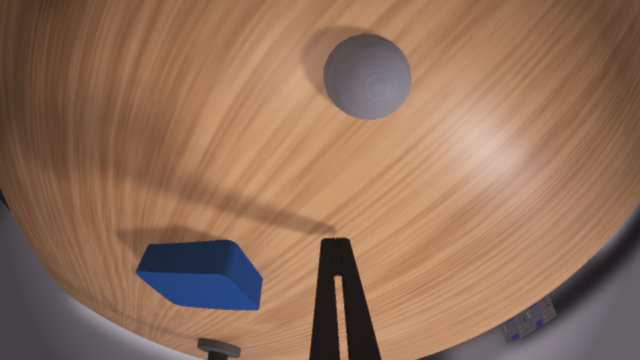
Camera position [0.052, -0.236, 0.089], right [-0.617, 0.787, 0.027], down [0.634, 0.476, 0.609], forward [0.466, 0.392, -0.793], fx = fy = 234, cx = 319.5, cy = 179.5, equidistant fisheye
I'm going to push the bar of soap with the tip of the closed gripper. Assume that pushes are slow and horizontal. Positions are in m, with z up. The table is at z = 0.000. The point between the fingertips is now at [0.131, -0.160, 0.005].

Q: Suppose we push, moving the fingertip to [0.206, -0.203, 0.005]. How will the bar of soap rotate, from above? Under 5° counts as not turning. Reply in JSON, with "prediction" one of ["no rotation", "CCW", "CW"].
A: {"prediction": "no rotation"}

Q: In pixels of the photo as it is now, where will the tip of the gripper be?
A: [221, 266]

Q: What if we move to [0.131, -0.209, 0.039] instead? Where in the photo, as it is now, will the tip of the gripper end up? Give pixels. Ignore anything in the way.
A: [248, 262]
